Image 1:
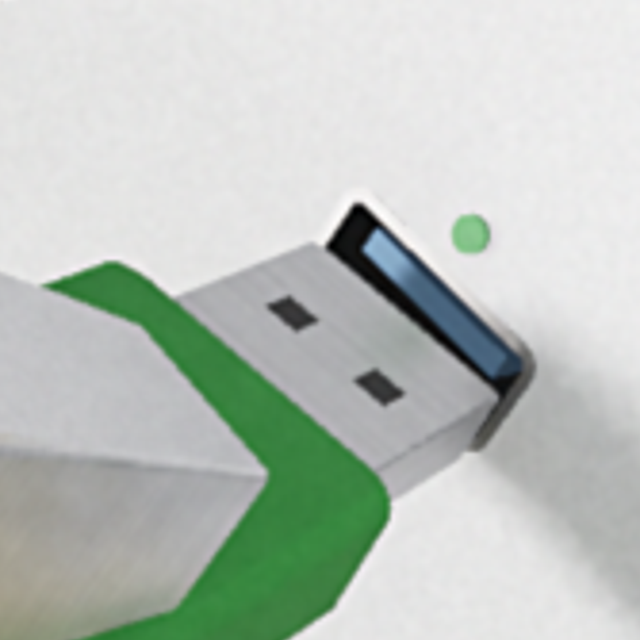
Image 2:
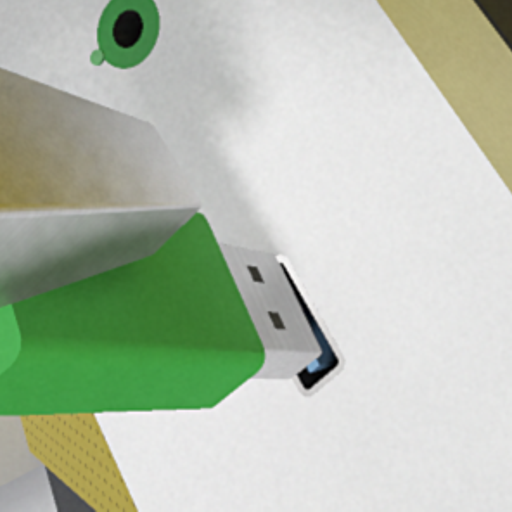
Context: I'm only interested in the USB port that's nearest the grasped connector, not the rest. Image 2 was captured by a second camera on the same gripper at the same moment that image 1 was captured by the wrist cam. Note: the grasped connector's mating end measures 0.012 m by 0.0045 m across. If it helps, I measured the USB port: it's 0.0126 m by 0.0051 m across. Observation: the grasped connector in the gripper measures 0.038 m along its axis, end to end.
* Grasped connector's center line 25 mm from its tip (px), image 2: [99, 294]
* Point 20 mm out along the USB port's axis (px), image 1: [108, 368]
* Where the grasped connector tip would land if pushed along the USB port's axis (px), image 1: [416, 344]
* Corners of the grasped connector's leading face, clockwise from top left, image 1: [314, 236], [502, 394], [458, 463], [274, 306]
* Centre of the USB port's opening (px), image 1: [414, 318]
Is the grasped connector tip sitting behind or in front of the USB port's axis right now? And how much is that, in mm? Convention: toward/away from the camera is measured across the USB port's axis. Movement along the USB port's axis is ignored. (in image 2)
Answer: 0 mm
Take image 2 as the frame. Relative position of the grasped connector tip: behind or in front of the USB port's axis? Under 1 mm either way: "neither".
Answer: neither
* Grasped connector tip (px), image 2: [282, 315]
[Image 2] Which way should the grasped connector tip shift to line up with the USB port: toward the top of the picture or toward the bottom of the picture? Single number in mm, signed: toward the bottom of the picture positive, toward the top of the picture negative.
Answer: 1
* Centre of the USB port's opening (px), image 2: [293, 324]
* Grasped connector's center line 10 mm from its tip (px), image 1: [253, 418]
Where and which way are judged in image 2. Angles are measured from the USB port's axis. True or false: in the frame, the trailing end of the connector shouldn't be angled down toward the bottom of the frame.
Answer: False
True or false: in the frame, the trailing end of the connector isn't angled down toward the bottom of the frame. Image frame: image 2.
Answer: True
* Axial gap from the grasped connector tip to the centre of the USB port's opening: 2 mm
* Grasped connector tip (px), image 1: [386, 349]
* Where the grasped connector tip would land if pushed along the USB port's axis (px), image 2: [295, 312]
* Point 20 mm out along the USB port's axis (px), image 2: [155, 357]
